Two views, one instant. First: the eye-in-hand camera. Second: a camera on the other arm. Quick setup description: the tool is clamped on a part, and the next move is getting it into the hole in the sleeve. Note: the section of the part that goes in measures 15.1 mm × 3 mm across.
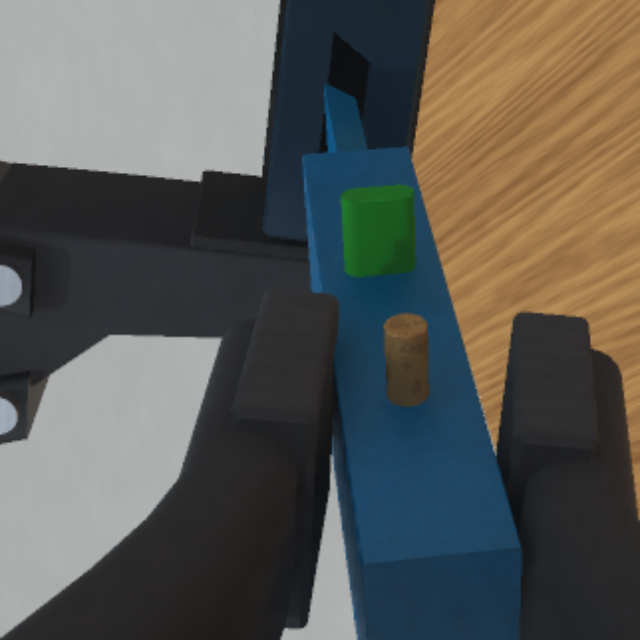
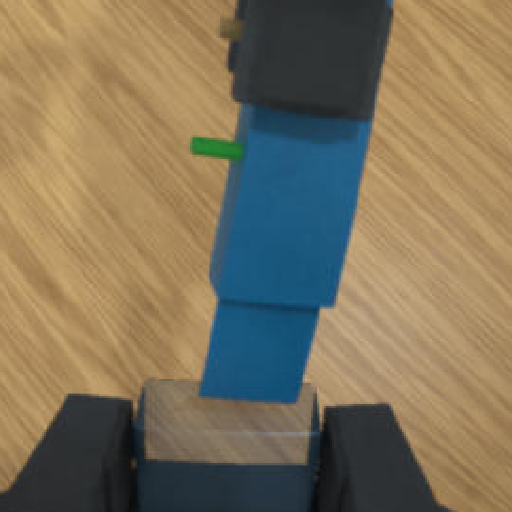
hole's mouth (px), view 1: [343, 119]
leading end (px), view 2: [246, 397]
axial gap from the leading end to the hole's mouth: 1.6 mm

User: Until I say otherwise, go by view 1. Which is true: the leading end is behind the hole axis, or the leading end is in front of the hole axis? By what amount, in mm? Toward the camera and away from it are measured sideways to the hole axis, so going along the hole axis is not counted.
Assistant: behind, 2.5 mm

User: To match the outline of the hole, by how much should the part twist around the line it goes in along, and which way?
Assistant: Clockwise, 10.1°.

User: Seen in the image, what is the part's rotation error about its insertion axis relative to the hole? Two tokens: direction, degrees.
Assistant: anticlockwise 10.1
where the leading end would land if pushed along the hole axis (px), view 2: [245, 405]
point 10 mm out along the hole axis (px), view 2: [231, 351]
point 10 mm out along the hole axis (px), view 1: [341, 148]
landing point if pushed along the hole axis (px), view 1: [342, 144]

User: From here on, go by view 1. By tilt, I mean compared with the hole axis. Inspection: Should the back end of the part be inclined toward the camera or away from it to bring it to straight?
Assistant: The back end should be inclined 9.0° toward the camera.
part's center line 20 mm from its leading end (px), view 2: [273, 275]
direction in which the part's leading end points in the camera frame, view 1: [-0.15, -0.55, 0.82]
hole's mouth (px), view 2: [228, 405]
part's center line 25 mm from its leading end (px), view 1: [368, 278]
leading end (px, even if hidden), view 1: [342, 148]
